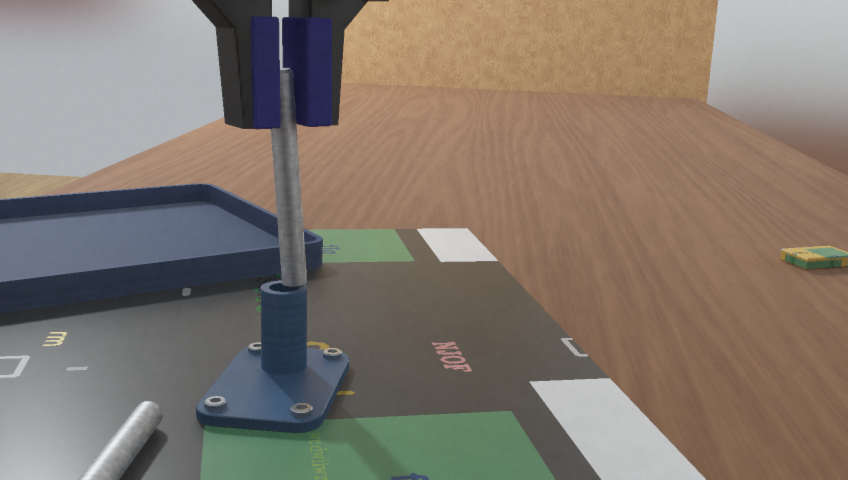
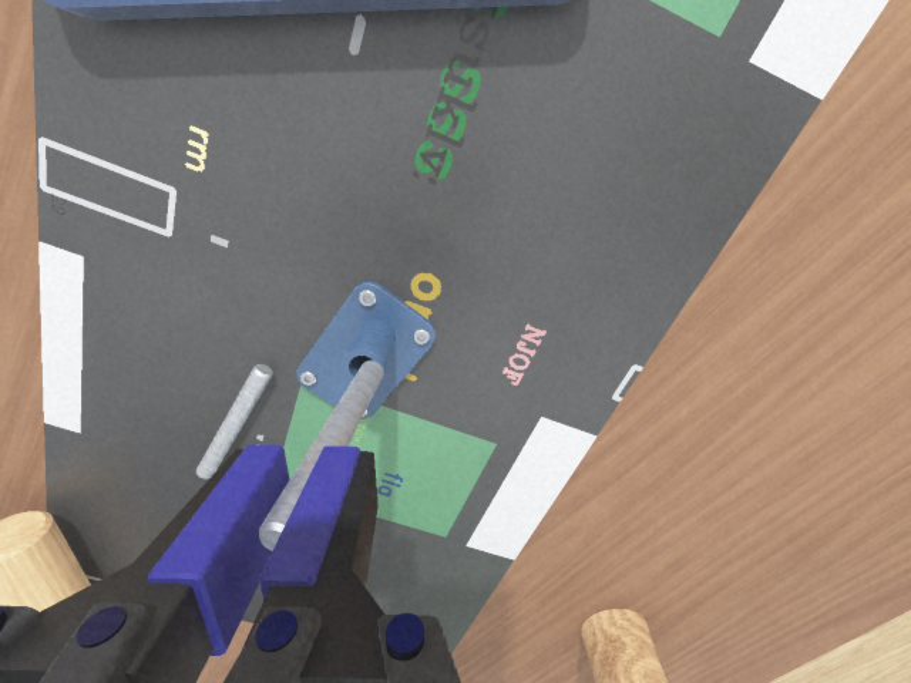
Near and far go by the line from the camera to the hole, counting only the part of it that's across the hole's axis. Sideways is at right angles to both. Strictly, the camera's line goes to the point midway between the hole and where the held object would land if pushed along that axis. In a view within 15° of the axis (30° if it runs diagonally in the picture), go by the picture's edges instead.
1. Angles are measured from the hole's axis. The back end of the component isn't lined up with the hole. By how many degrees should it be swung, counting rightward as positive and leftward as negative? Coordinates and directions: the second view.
+3.9°
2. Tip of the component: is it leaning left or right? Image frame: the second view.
Right.
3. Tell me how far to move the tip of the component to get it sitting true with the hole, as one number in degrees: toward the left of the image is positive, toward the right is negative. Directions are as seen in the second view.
3.9°
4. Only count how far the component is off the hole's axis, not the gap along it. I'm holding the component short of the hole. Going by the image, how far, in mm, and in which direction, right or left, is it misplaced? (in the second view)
3.1 mm, right
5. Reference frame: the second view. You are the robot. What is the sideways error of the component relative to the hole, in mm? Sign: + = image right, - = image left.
+3.1 mm
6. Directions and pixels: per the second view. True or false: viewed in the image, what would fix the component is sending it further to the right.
False
